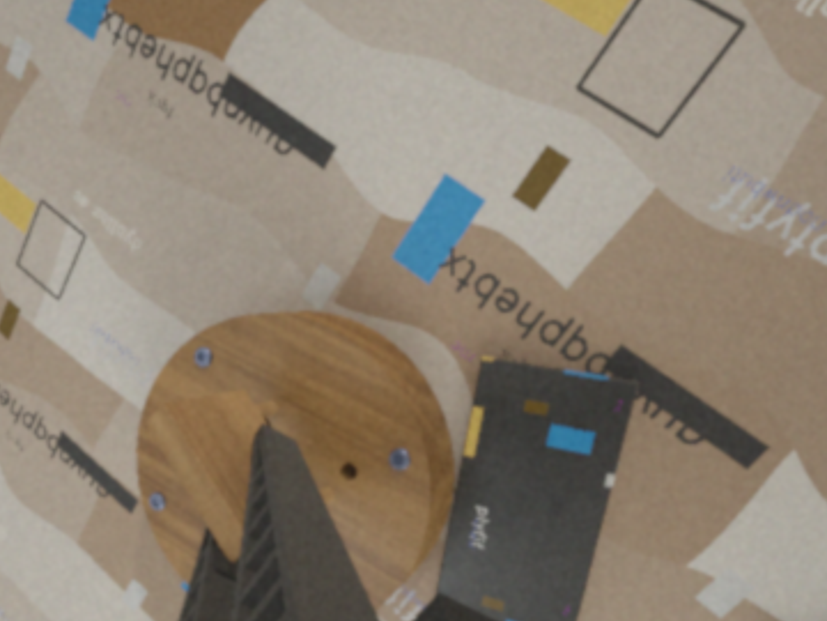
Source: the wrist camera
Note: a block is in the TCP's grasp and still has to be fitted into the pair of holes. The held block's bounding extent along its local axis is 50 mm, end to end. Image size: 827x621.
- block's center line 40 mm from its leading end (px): (219, 476)
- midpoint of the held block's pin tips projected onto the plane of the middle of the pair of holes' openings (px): (304, 449)
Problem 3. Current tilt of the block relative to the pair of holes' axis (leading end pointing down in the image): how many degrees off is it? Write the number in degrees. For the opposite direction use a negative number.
3
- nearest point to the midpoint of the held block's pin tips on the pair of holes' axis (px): (300, 449)
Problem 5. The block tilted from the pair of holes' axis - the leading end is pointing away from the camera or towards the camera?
towards
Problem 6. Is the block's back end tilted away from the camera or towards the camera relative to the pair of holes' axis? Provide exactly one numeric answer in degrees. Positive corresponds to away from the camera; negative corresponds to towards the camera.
5
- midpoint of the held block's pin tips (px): (300, 450)
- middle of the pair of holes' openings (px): (304, 448)
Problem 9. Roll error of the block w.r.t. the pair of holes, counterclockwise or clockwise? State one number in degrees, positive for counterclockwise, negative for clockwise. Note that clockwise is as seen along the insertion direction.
-28
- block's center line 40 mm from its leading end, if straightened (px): (233, 479)
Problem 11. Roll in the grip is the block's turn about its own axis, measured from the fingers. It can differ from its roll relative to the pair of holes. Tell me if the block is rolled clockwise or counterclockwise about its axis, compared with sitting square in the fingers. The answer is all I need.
clockwise
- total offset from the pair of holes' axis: 0.4 mm
